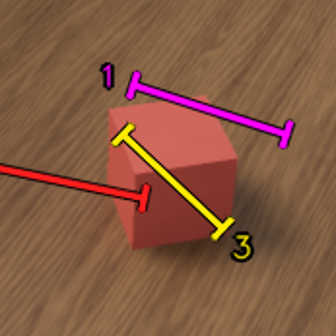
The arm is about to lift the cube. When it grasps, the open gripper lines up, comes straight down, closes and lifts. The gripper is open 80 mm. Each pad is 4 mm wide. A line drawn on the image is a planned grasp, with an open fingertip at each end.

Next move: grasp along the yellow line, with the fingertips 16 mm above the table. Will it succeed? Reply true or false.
true
